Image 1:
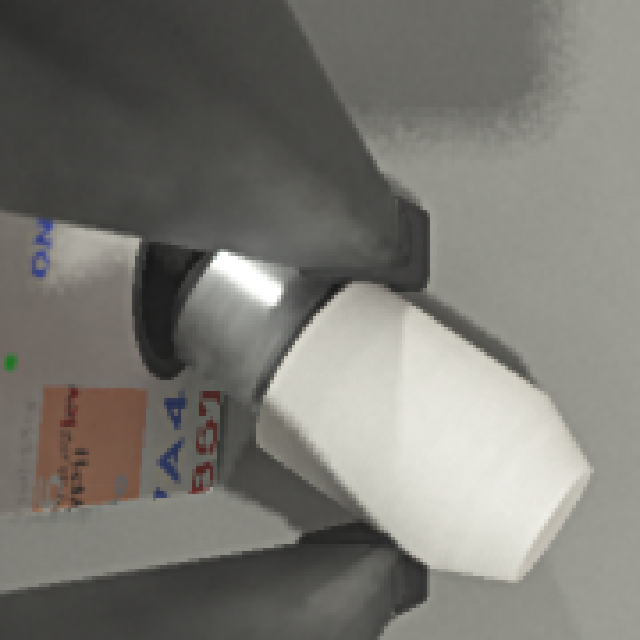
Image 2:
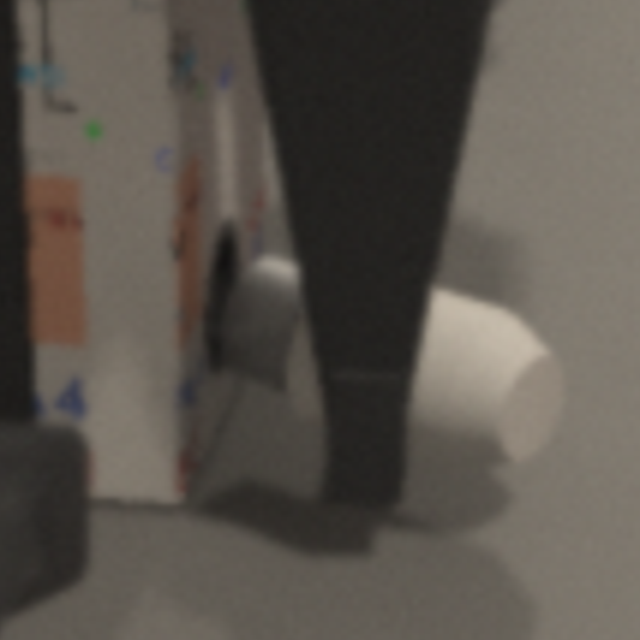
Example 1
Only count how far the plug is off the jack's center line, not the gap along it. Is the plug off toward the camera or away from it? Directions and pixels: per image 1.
away
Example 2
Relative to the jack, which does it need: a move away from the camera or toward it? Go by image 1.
toward
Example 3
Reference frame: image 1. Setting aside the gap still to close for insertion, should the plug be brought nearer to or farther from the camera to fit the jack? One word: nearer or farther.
nearer
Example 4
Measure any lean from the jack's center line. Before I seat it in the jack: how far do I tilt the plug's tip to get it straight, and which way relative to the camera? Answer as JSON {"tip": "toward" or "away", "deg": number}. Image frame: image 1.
{"tip": "toward", "deg": 2}
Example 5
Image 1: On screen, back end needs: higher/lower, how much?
Higher, 27°
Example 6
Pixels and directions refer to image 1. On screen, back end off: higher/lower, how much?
Lower, 27°
